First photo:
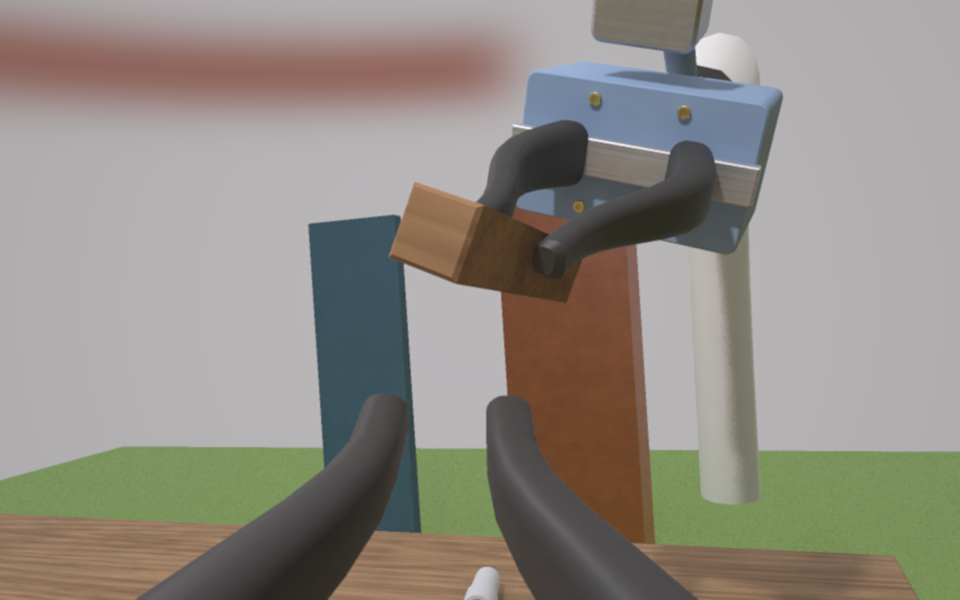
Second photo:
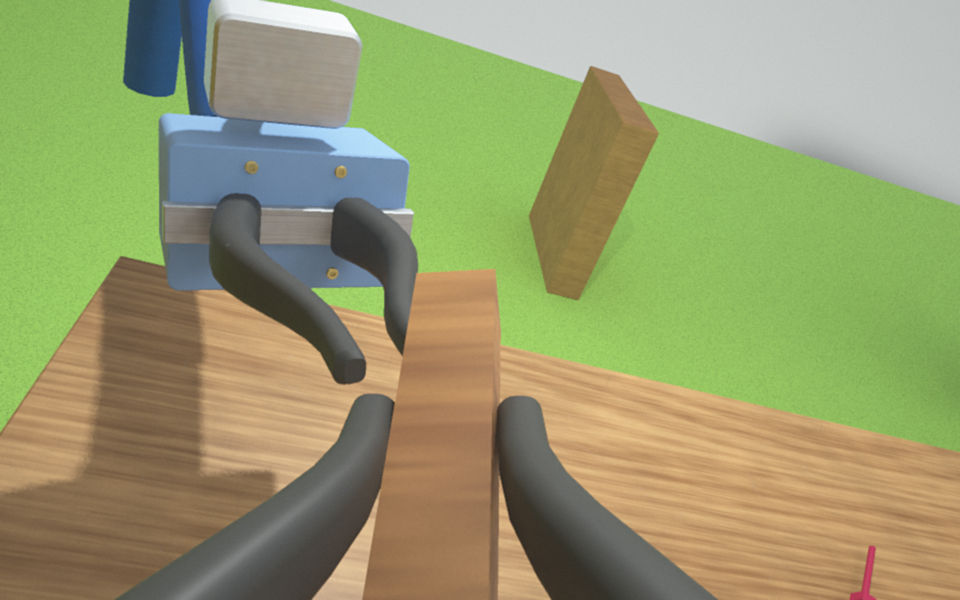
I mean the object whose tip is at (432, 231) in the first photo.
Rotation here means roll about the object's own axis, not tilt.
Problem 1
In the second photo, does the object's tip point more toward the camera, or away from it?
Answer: away

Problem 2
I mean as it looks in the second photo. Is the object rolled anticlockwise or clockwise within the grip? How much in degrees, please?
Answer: anticlockwise, 6°

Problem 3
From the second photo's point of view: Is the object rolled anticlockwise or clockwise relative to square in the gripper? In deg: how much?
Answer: anticlockwise, 6°

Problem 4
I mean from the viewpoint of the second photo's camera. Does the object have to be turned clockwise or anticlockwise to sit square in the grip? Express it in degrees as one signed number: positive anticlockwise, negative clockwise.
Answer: -6
